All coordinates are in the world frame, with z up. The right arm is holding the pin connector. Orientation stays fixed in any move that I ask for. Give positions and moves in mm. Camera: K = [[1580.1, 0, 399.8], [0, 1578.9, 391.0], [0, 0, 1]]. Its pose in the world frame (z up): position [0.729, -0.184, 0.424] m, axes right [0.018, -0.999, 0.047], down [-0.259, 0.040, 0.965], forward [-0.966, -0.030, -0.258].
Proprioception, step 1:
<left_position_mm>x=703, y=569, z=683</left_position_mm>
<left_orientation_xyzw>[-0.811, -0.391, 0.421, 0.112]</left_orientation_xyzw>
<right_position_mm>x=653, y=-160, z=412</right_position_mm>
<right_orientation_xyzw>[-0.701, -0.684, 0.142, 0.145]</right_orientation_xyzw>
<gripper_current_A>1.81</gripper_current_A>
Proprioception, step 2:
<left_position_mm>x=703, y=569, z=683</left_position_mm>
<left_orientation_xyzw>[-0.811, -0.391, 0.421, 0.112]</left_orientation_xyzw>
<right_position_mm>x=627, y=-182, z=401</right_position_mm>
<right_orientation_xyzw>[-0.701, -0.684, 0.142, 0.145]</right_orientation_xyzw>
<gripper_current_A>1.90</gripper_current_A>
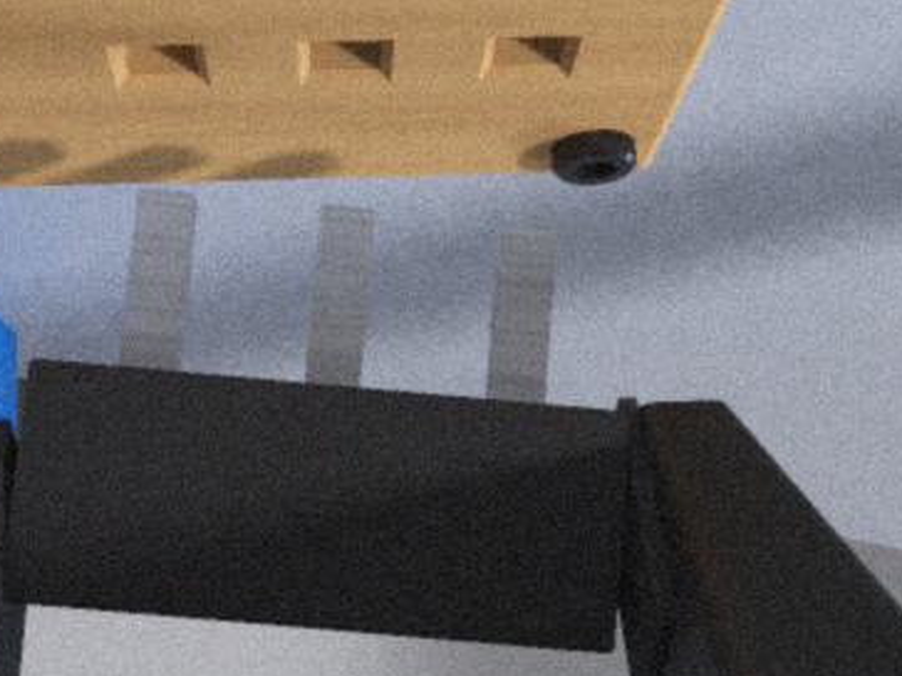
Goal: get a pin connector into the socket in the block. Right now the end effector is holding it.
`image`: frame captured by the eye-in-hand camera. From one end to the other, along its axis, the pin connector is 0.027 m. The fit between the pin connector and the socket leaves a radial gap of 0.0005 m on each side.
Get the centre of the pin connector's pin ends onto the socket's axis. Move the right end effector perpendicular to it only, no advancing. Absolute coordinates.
x=632, y=-182, z=401
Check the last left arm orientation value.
[-0.811, -0.391, 0.421, 0.112]
